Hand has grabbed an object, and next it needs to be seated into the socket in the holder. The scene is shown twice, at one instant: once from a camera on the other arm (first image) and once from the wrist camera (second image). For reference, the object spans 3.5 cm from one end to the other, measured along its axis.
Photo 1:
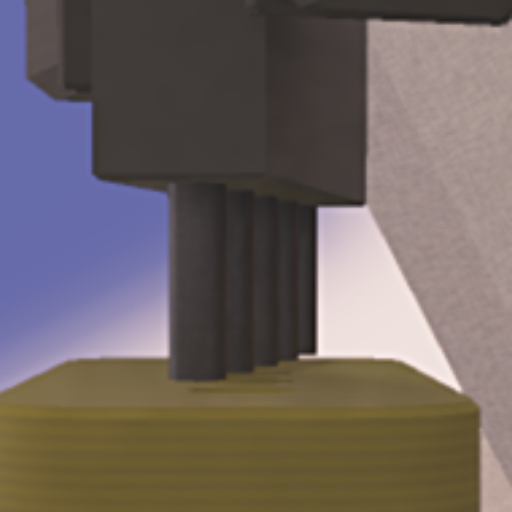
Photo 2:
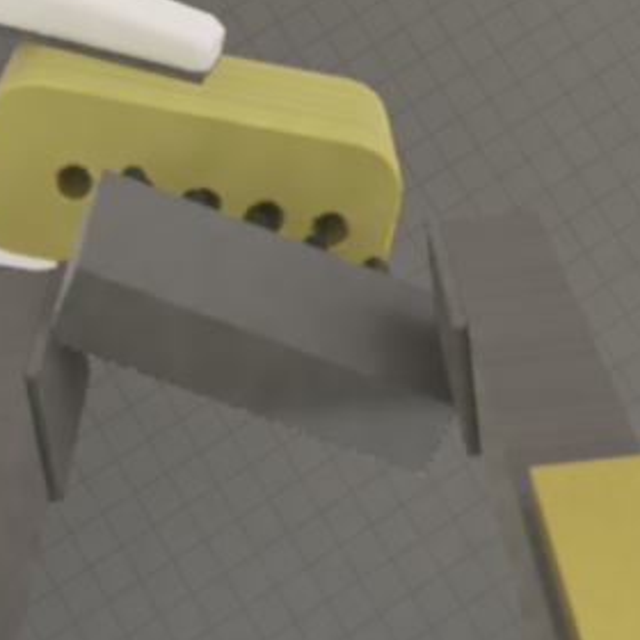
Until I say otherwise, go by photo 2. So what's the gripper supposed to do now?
Twist the object 11° counterclockwise, as seen from its back end. Move the object 6.5 mm left and 1.5 mm to the near side. Then slide it straight in.
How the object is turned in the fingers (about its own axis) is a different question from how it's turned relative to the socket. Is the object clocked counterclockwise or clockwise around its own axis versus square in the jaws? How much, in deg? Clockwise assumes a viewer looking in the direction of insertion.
clockwise, 30°
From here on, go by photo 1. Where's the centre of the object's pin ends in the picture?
(252, 365)
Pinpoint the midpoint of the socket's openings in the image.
(243, 373)
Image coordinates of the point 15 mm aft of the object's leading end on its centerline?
(252, 120)
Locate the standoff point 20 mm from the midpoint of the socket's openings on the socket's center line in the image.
(243, 26)
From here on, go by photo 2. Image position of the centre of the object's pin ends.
(254, 222)
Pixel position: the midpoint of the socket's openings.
(202, 208)
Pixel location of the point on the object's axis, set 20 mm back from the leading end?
(254, 302)
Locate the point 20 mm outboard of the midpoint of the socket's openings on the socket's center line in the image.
(195, 286)
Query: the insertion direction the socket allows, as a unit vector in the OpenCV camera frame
[0.02, -0.27, 0.96]
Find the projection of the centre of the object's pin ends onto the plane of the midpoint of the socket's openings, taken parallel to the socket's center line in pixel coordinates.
(254, 222)
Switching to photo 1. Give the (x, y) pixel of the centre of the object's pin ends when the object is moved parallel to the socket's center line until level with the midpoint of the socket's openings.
(252, 367)
